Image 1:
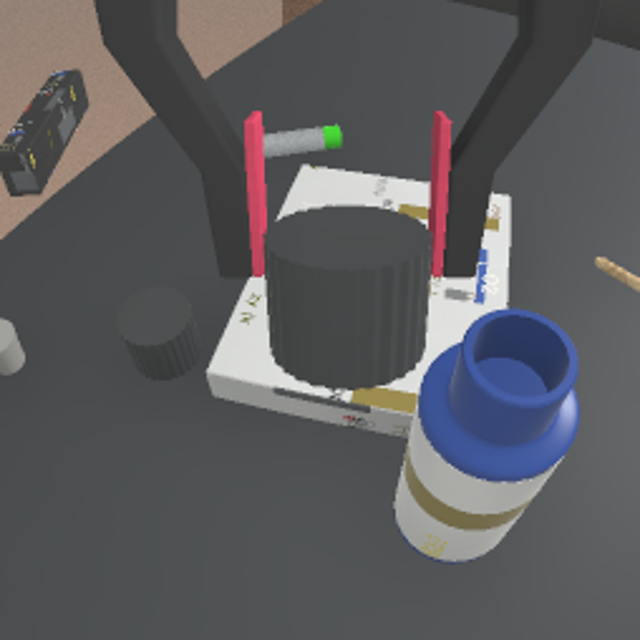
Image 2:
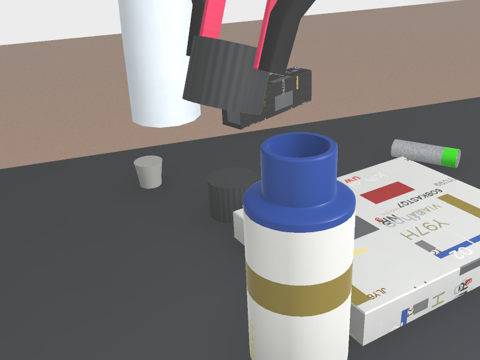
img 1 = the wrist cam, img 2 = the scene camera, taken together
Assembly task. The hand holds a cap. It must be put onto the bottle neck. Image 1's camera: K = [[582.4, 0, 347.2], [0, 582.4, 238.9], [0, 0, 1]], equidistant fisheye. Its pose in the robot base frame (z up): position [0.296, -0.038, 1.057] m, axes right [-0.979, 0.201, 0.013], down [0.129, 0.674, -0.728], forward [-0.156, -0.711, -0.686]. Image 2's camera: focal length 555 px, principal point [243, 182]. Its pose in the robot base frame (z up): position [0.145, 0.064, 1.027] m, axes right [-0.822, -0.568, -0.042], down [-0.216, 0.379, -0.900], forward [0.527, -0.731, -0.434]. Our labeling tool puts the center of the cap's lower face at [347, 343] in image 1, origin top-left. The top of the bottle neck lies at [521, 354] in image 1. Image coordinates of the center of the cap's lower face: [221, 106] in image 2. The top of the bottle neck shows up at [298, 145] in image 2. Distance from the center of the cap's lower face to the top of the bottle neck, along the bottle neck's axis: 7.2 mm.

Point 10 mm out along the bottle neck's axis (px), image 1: [532, 327]
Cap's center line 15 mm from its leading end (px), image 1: [347, 281]
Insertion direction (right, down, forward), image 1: [-0.01, 0.73, 0.69]
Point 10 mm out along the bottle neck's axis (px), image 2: [298, 119]
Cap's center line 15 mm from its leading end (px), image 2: [229, 70]
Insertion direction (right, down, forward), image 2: [0.04, 0.90, 0.43]
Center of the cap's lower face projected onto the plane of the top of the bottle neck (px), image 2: [222, 122]
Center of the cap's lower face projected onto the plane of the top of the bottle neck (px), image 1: [347, 362]

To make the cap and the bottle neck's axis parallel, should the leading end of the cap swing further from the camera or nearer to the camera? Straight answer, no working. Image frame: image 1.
Further

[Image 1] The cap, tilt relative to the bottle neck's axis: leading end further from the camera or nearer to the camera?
Nearer

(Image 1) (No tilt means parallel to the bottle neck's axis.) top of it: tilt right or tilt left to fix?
right

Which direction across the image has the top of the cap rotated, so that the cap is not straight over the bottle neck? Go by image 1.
Left

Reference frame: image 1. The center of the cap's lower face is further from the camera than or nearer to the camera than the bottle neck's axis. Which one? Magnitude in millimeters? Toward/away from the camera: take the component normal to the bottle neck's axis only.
Nearer, 12.8 mm

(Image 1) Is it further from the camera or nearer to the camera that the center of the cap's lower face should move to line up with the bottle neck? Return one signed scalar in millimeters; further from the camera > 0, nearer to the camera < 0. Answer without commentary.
+12.8

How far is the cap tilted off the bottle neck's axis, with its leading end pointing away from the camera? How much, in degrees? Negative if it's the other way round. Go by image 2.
-15
